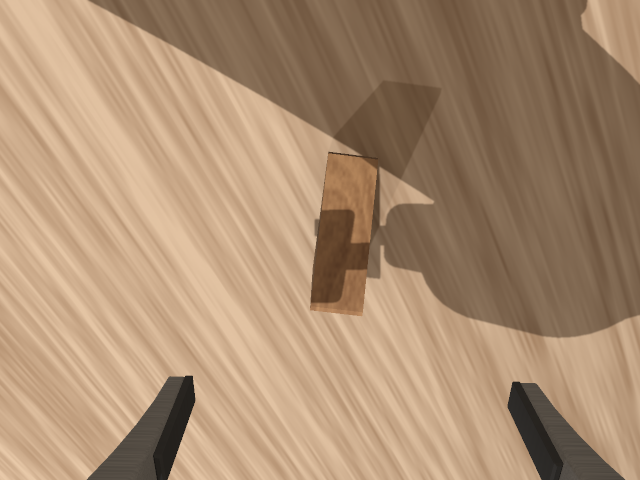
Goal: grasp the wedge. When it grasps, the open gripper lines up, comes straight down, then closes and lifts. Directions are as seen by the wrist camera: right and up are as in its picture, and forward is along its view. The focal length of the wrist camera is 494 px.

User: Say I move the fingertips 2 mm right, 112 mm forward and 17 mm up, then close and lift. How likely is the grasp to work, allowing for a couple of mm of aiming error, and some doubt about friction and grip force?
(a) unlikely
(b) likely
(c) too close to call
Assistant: c

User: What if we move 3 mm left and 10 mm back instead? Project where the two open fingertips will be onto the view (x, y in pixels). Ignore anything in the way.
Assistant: [171, 400] and [512, 406]

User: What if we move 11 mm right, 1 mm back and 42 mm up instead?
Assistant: [240, 218] and [557, 223]

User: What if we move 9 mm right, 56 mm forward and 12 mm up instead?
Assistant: [260, 308] and [474, 312]

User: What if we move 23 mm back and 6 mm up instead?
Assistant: [165, 389] and [553, 396]

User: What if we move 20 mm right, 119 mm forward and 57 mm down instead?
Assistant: [297, 431] and [456, 434]

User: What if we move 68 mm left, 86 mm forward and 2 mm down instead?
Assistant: [84, 331] and [268, 335]
